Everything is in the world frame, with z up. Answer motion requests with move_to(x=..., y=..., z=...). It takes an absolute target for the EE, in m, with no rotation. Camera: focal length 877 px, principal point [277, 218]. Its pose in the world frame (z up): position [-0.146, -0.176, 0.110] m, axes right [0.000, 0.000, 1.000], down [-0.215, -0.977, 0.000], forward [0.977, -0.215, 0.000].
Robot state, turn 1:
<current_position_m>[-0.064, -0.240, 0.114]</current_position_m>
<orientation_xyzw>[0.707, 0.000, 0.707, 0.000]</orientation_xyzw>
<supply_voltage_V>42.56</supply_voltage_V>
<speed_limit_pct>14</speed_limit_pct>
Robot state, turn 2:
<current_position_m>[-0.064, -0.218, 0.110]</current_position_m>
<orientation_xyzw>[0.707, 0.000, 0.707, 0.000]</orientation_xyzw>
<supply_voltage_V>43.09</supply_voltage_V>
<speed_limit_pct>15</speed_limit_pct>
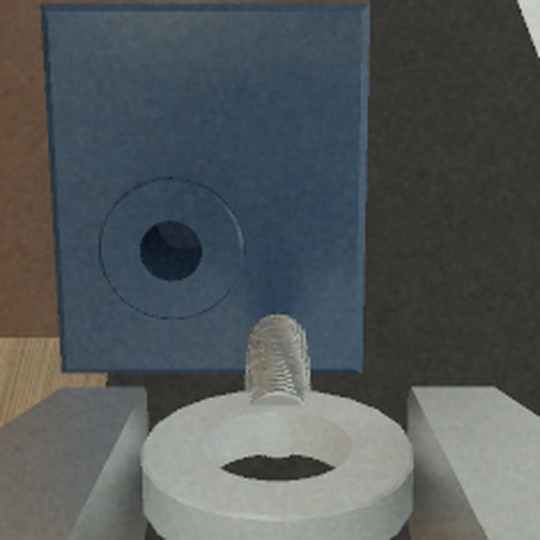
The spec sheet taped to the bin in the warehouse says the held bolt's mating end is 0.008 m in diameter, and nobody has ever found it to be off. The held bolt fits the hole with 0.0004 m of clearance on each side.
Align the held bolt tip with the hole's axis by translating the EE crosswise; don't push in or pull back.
move_to(x=-0.064, y=-0.207, z=0.095)
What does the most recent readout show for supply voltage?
43.09 V
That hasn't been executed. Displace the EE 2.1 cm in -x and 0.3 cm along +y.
move_to(x=-0.085, y=-0.215, z=0.110)
